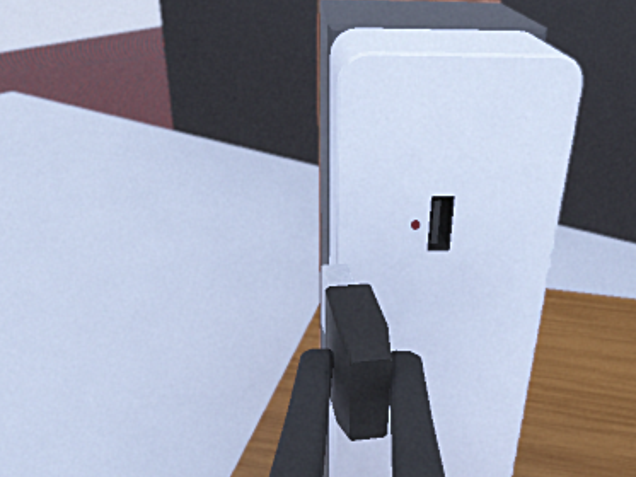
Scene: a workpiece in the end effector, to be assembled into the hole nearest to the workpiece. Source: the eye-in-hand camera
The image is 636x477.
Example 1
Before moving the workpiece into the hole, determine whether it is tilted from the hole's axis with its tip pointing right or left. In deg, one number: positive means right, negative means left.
-6

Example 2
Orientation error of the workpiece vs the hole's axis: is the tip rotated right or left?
Left

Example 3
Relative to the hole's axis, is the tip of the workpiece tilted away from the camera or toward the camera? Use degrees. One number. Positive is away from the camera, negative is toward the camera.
-3

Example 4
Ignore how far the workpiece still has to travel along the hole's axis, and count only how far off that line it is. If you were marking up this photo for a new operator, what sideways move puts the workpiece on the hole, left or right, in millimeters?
Right, 23 mm

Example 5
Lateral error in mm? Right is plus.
-23 mm

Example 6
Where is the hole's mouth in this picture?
(440, 224)

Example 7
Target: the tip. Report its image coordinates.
(334, 294)

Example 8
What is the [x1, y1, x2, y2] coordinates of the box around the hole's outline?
[426, 195, 455, 251]

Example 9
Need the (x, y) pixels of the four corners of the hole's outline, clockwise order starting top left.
(431, 195), (455, 195), (449, 251), (426, 251)

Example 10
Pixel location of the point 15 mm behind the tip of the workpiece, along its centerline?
(350, 342)

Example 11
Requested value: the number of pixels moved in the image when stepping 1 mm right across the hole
4.9

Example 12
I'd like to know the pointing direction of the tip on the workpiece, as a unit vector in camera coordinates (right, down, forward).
[-0.21, -0.52, 0.83]

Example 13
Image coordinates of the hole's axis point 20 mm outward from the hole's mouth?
(461, 269)

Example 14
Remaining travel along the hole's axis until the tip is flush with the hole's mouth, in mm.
23 mm

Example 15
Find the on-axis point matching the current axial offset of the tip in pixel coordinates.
(464, 276)

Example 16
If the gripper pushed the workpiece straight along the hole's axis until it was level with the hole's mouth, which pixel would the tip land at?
(327, 238)

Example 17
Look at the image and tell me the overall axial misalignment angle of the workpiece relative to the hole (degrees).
7
